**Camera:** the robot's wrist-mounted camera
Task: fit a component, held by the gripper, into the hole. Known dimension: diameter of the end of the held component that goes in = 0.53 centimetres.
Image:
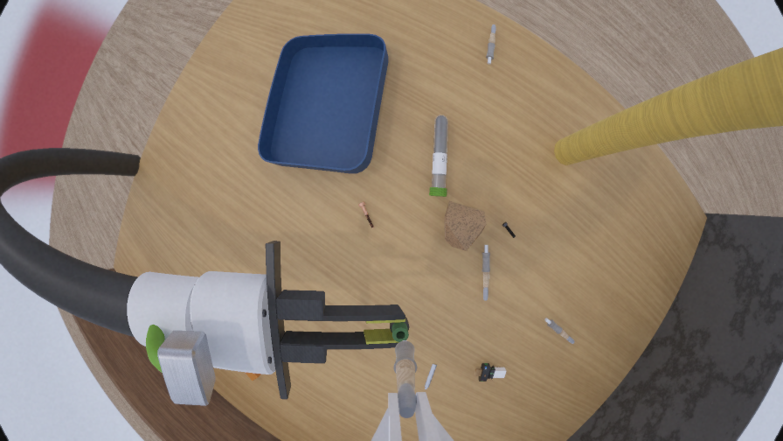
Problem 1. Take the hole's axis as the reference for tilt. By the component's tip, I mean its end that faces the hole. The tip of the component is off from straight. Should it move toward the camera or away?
toward
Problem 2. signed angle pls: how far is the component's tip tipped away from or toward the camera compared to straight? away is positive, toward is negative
+8°
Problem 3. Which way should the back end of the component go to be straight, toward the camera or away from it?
Away from the camera, by 8°.
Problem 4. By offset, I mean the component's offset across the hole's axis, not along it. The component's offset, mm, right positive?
2 mm
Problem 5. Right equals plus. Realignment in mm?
-2 mm
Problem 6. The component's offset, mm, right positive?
2 mm
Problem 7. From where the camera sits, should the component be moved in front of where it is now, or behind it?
in front
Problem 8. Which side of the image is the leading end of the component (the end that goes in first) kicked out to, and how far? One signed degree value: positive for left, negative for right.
-2°
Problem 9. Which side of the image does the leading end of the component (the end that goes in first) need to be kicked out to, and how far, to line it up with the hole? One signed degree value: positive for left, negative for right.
2°
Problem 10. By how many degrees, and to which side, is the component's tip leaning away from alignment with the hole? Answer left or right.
2 degrees, right
